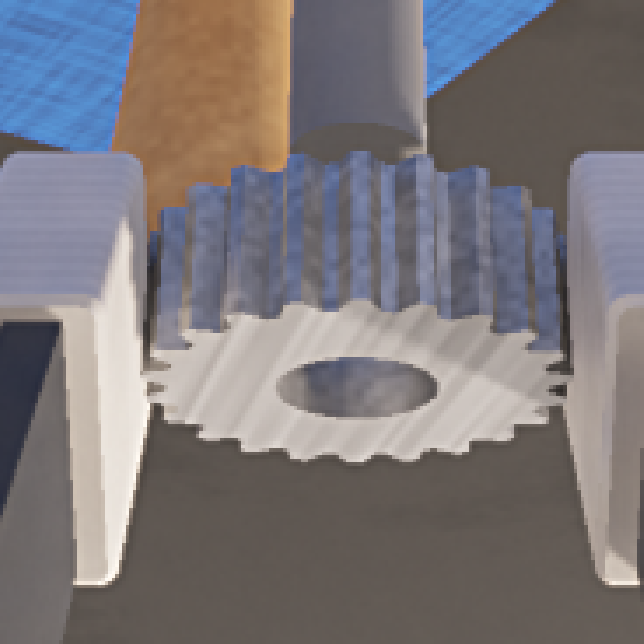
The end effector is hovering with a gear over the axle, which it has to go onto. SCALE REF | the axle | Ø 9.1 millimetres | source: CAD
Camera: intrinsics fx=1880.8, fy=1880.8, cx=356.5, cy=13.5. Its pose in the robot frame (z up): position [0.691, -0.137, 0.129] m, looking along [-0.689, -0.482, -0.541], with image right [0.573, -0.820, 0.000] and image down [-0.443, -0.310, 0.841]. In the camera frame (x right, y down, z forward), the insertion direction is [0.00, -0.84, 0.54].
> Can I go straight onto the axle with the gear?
Yes. It's lined up and straight, so guide it straight on.
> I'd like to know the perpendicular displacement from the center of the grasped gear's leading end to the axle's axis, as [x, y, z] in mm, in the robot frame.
[-0.2, -0.2, 0.0]
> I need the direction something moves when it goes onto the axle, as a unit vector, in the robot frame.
[0.00, 0.00, -1.00]
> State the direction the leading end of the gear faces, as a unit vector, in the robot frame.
[0.00, 0.00, -1.00]
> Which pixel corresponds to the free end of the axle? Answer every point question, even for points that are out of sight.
(357, 156)
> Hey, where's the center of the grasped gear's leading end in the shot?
(357, 249)
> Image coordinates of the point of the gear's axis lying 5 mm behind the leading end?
(357, 322)
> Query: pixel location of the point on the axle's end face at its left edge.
(288, 156)
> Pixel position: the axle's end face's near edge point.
(357, 121)
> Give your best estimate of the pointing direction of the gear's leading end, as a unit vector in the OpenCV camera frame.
[0.00, -0.84, 0.54]
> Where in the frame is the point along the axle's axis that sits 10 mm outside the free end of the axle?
(357, 297)
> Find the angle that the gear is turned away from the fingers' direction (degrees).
38
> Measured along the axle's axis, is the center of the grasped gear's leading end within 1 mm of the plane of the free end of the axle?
no
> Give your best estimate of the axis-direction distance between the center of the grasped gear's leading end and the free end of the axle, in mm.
7
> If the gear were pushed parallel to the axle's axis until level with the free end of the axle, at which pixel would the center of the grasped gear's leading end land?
(357, 154)
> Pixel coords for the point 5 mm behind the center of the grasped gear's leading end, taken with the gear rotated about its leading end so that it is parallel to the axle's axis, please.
(357, 322)
